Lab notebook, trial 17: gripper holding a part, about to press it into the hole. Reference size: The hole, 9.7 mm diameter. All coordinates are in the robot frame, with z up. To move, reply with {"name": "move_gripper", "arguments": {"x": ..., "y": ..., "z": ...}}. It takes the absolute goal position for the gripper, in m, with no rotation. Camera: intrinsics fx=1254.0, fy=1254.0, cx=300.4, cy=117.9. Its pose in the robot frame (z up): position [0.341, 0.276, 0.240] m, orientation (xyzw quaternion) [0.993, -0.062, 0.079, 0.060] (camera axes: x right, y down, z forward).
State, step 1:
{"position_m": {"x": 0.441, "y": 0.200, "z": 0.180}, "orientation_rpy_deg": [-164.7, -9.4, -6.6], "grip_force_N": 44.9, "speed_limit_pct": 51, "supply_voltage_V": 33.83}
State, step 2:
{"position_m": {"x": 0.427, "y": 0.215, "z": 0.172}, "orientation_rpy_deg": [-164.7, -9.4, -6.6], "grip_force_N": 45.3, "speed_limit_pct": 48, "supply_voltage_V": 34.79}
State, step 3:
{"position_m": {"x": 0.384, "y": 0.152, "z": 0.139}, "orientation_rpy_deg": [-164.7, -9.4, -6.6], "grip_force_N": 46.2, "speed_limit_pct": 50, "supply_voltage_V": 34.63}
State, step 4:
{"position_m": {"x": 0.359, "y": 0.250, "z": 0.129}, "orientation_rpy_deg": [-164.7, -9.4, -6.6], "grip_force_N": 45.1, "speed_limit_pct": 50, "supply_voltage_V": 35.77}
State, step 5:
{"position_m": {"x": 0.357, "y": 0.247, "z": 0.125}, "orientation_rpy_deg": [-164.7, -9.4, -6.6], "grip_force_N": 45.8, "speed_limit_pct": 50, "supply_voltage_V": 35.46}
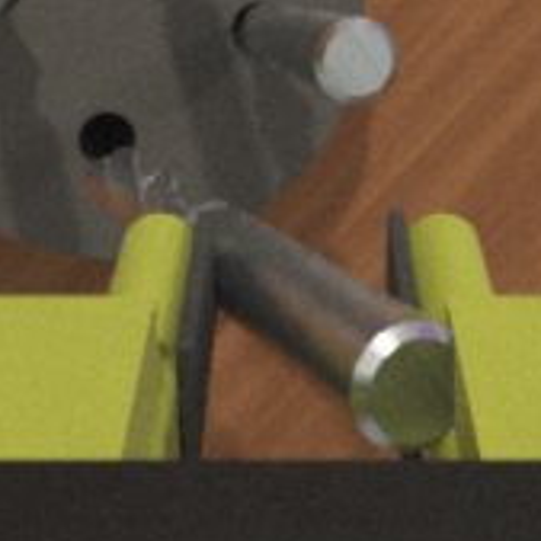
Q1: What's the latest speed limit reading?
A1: 50%
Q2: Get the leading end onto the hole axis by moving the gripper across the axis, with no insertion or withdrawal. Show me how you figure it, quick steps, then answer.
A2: Now at {"x": 0.357, "y": 0.247, "z": 0.125}
Move by {"x": 0.000, "y": 0.001, "z": 0.000}
x: 0.357 + 0.000 = 0.357
y: 0.247 + 0.001 = 0.248
z: 0.125 + 0.000 = 0.125
Answer: {"name": "move_gripper", "arguments": {"x": 0.357, "y": 0.248, "z": 0.125}}
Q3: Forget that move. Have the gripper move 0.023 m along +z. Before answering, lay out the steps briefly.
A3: Now at {"x": 0.357, "y": 0.247, "z": 0.125}
Move by {"x": 0.000, "y": 0.000, "z": 0.023}
x: 0.357 + 0.000 = 0.357
y: 0.247 + 0.000 = 0.247
z: 0.125 + 0.023 = 0.148
Answer: {"name": "move_gripper", "arguments": {"x": 0.357, "y": 0.247, "z": 0.148}}
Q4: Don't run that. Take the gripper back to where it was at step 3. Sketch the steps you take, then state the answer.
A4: Now at {"x": 0.357, "y": 0.247, "z": 0.125}
Move by {"x": 0.027, "y": -0.095, "z": 0.014}
x: 0.357 + 0.027 = 0.384
y: 0.247 - 0.095 = 0.152
z: 0.125 + 0.014 = 0.139
Answer: {"name": "move_gripper", "arguments": {"x": 0.384, "y": 0.152, "z": 0.139}}
